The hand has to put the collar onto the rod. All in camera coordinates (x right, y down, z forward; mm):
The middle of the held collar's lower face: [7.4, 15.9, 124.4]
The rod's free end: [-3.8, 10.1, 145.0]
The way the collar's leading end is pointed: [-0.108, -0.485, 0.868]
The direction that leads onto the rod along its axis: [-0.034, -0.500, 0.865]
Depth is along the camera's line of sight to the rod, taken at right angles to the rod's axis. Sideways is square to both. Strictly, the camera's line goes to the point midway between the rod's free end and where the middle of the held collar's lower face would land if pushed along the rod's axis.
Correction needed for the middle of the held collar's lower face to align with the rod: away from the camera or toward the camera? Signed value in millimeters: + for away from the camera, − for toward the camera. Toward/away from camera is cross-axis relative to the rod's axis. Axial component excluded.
4.5
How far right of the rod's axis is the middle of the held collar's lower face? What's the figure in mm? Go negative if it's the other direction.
10.9
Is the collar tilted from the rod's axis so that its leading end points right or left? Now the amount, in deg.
left, 4°
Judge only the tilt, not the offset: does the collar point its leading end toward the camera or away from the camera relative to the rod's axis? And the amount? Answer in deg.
0°
